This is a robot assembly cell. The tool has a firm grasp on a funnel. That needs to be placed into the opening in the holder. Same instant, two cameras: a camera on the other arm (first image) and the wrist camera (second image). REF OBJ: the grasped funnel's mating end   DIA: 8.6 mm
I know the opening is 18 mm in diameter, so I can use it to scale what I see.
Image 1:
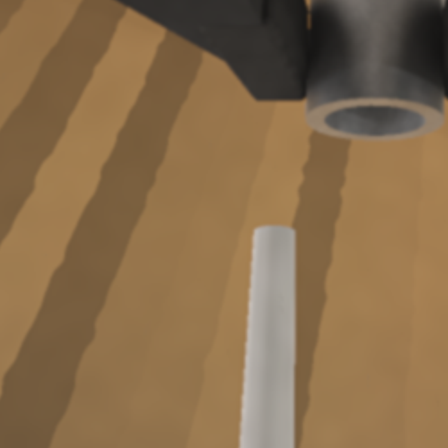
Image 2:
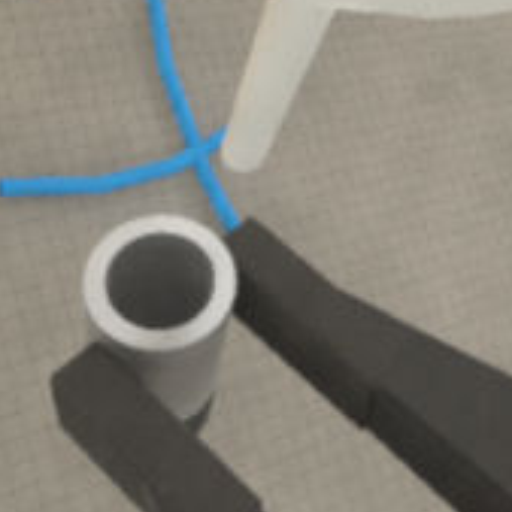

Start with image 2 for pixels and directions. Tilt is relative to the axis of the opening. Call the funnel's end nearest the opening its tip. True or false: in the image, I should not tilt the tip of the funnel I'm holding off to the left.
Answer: True

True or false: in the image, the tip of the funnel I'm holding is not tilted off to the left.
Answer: False

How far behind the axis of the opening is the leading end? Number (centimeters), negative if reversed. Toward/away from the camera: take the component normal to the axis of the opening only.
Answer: 1.38

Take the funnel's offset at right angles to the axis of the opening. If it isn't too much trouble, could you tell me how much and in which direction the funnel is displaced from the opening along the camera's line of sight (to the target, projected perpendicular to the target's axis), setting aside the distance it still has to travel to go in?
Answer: 13.8 mm away from the camera

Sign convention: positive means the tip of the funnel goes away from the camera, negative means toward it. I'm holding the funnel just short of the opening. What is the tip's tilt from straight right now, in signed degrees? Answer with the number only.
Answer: 7
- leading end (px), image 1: [274, 231]
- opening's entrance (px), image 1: [374, 121]
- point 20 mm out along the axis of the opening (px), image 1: [374, 234]
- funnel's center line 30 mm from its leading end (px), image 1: [267, 420]
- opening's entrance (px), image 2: [160, 279]
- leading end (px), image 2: [242, 152]
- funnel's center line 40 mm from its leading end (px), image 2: [295, 18]
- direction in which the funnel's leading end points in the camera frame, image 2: [-0.30, 0.51, 0.81]
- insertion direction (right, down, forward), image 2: [-0.22, 0.62, 0.75]
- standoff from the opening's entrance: 1.95 cm
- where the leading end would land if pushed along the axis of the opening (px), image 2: [231, 214]
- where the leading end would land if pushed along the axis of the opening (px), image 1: [279, 123]

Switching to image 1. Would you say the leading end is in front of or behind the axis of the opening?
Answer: behind
